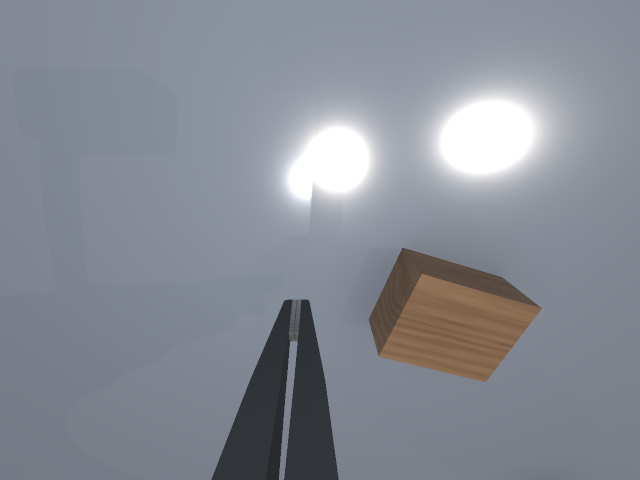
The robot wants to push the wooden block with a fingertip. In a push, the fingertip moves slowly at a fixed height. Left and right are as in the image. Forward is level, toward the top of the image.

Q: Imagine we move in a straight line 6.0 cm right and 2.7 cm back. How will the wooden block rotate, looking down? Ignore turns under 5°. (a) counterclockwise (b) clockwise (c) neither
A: a

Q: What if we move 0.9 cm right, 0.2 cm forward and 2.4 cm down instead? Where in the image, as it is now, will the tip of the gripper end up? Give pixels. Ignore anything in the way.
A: [316, 275]

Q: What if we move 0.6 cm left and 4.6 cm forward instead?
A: [280, 214]

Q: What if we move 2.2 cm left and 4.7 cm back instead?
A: [261, 372]

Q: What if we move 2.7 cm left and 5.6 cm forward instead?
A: [228, 191]

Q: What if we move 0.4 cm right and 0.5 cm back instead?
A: [305, 310]

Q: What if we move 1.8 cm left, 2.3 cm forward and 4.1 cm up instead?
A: [230, 319]
